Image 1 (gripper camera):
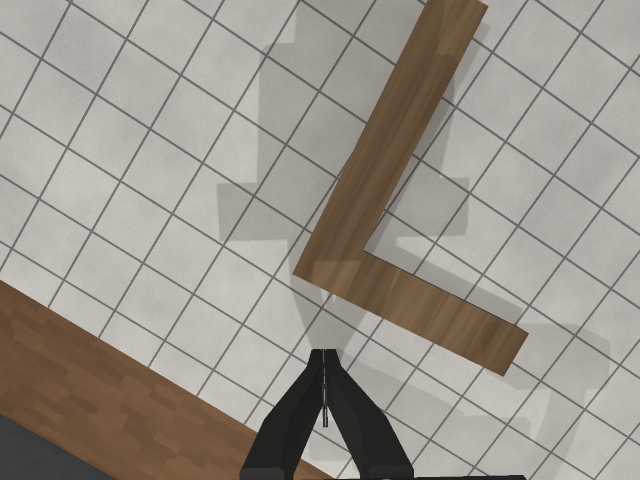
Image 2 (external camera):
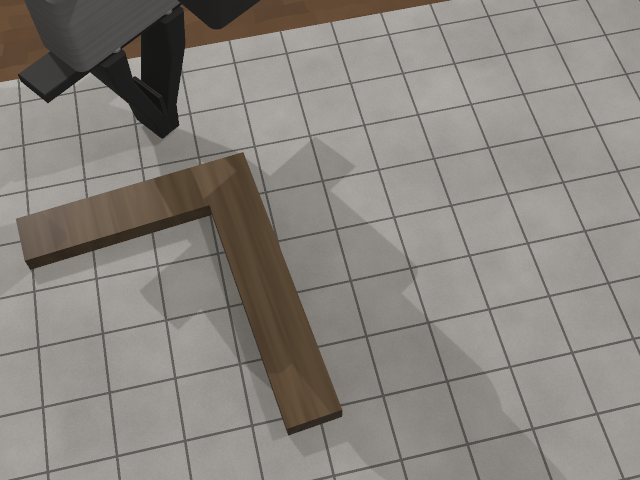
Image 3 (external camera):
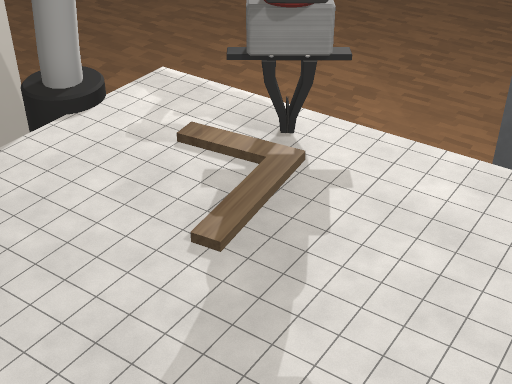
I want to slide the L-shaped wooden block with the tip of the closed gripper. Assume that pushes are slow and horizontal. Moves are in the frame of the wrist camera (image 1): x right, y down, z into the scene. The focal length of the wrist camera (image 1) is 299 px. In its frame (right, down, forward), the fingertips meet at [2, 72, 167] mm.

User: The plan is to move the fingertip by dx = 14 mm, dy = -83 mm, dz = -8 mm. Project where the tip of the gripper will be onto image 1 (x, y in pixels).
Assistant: [350, 219]

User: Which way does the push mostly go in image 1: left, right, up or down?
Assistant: up

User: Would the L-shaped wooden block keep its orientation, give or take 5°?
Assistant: No

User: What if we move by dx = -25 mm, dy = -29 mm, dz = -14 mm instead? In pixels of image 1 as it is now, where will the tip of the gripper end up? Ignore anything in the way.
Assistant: [274, 322]
